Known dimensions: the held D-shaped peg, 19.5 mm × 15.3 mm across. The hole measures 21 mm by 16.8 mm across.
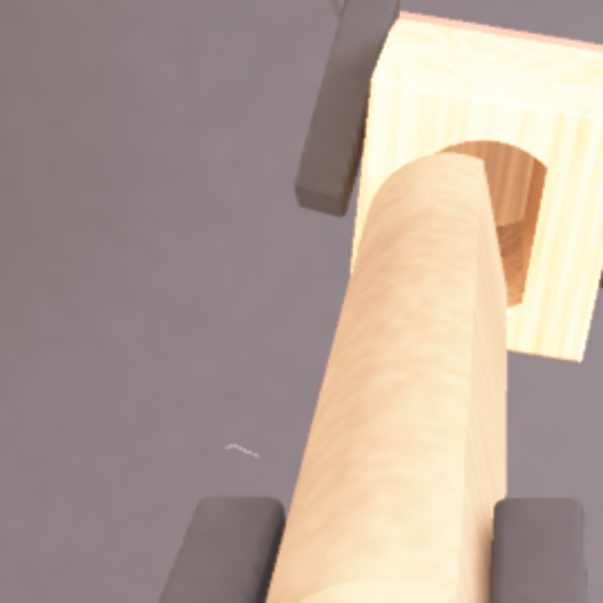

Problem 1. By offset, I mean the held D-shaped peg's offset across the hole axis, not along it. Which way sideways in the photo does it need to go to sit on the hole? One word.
right
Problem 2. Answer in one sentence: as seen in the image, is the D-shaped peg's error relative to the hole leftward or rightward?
Its error is leftward.
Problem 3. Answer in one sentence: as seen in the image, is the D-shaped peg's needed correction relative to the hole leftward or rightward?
Its needed correction is rightward.
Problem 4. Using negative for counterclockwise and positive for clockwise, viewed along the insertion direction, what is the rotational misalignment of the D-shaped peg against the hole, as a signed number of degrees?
-20°
